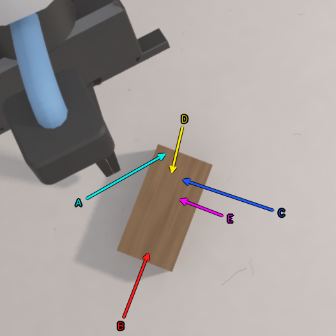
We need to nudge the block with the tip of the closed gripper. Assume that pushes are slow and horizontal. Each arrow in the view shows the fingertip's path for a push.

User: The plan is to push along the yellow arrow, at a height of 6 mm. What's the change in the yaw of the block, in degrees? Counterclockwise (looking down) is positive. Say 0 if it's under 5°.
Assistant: 0
